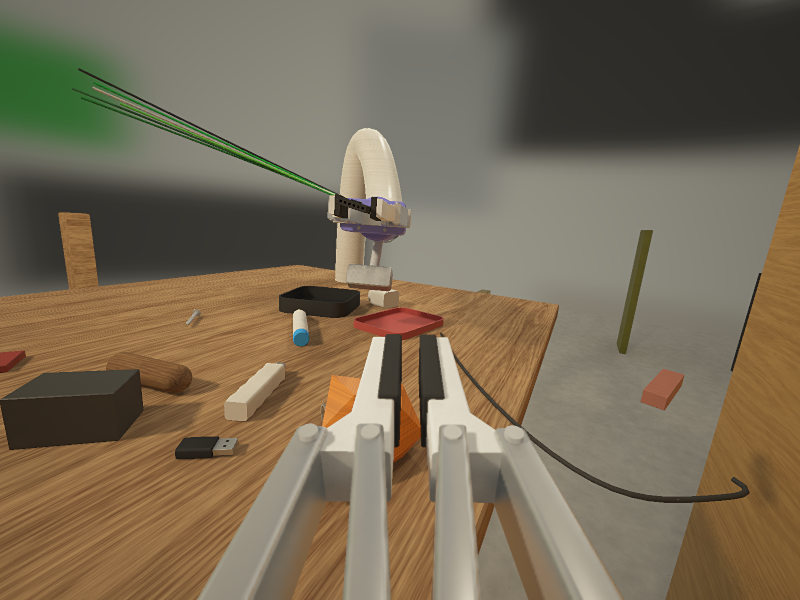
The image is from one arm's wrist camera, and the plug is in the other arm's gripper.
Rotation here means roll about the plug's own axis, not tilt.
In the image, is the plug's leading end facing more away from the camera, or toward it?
Toward

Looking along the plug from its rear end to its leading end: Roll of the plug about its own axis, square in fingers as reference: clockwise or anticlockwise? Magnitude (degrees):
14 degrees anticlockwise

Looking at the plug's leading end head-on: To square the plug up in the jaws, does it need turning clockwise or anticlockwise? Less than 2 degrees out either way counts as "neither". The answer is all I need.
Anticlockwise

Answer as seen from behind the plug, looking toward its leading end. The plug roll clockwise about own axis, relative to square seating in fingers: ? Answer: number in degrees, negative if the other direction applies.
-14

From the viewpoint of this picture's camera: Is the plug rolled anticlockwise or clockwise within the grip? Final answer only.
Clockwise
